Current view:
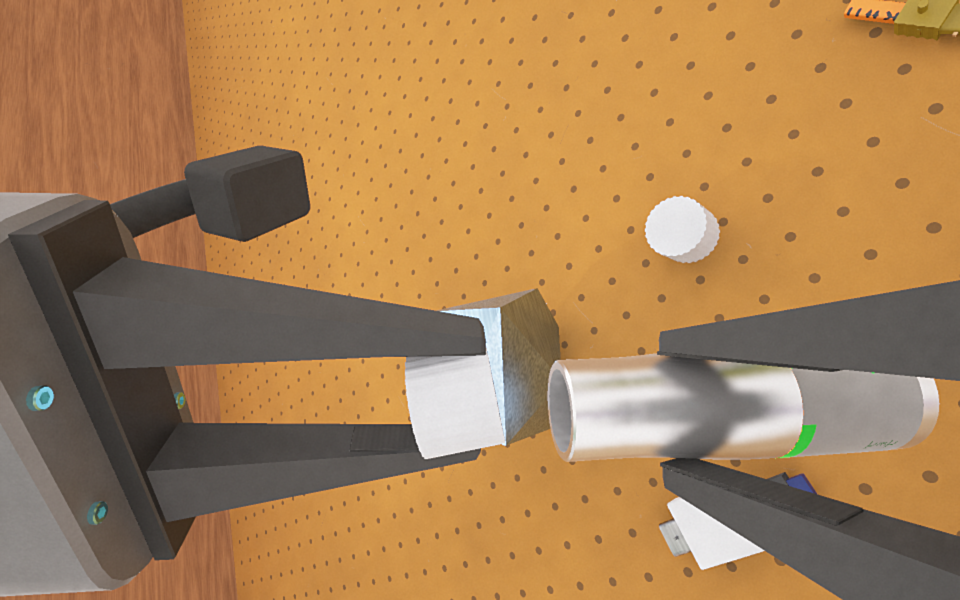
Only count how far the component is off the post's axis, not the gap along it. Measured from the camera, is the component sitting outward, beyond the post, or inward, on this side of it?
Outward
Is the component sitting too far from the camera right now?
Yes
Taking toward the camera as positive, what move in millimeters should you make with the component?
17.3 mm
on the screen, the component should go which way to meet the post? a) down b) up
a
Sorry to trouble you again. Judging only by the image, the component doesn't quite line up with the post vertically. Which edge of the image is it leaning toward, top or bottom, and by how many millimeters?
Top, 5.7 mm
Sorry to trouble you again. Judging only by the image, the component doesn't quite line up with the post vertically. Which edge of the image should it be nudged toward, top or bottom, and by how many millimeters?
Bottom, 5.7 mm
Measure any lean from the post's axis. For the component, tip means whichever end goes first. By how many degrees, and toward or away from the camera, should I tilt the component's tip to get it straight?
8 degrees, away from the camera.
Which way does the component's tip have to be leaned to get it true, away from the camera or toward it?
Away
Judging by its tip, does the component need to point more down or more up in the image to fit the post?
down
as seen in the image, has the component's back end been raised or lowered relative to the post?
it's been lowered.
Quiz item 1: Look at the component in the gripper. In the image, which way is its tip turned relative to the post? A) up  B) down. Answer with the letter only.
A
